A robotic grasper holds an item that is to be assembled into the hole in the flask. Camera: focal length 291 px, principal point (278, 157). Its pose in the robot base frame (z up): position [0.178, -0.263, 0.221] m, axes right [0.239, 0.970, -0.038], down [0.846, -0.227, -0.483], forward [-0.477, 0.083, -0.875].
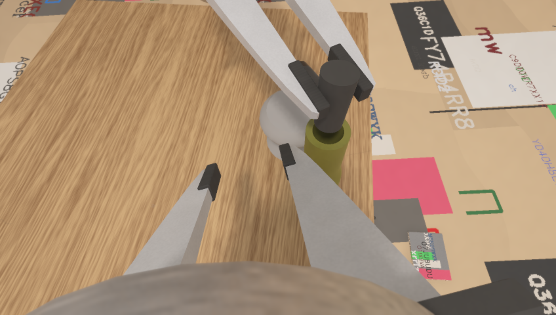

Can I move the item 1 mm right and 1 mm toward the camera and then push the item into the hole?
Not yet. Swing the item's upper end 6° toward the camera, pivoting on its tip. Then make that move, and slide it straight in.

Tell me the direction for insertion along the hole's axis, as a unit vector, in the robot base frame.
[0.00, 0.00, -1.00]

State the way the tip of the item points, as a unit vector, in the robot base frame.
[0.08, -0.07, -0.99]

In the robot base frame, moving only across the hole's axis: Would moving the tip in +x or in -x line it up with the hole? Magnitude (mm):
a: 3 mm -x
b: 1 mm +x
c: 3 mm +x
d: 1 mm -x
b

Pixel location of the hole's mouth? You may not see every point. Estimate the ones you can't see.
(328, 130)

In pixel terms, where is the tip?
(328, 121)

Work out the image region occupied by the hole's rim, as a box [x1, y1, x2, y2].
[312, 118, 344, 144]

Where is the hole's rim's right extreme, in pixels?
(344, 133)

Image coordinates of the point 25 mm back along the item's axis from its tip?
(338, 80)

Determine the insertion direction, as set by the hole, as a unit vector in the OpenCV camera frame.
[0.04, 0.48, 0.87]

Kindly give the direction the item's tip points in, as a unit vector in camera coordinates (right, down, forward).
[-0.02, 0.56, 0.83]

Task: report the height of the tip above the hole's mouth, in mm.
6 mm

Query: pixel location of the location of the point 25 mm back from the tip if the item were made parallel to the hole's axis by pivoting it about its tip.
(335, 84)

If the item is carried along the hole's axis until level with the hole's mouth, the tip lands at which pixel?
(326, 129)
